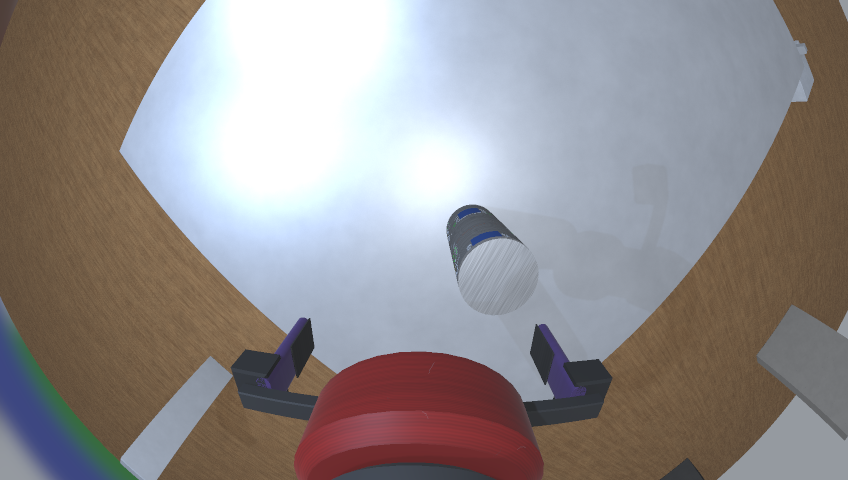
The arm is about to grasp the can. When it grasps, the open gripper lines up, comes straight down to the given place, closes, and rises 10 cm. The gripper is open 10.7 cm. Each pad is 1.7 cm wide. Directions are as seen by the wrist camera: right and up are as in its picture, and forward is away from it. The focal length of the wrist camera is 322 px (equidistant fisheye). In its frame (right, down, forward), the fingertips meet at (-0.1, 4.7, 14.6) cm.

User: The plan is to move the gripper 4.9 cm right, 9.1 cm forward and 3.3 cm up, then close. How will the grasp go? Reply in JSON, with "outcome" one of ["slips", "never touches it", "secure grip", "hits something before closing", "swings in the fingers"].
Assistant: {"outcome": "secure grip"}

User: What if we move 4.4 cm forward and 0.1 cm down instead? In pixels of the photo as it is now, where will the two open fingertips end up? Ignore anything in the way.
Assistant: (335, 315) and (509, 319)

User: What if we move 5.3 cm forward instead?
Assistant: (339, 310) and (506, 315)

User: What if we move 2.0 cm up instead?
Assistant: (310, 293) and (534, 299)

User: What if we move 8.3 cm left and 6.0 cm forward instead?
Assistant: (237, 301) and (378, 313)

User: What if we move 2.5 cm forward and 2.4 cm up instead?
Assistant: (325, 278) and (520, 283)

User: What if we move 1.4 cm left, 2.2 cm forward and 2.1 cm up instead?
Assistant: (299, 283) and (495, 290)

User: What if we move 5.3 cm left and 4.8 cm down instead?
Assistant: (236, 403) and (423, 428)

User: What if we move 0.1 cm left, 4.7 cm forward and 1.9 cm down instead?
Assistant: (336, 341) and (505, 345)
